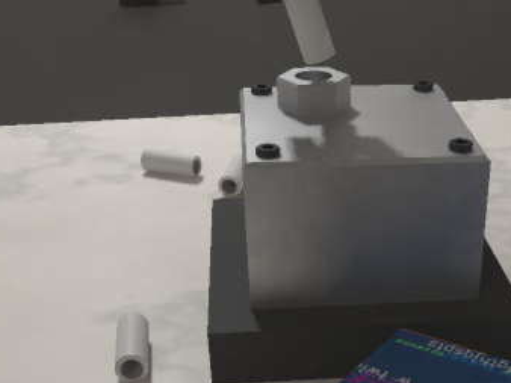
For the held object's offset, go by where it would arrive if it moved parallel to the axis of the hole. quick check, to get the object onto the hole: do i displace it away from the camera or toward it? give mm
away from the camera, 3 mm

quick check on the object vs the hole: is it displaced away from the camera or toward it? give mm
toward the camera, 3 mm

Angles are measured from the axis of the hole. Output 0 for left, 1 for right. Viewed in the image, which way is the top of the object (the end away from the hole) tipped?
0

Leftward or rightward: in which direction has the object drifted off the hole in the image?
Rightward

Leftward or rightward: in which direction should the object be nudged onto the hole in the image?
Leftward
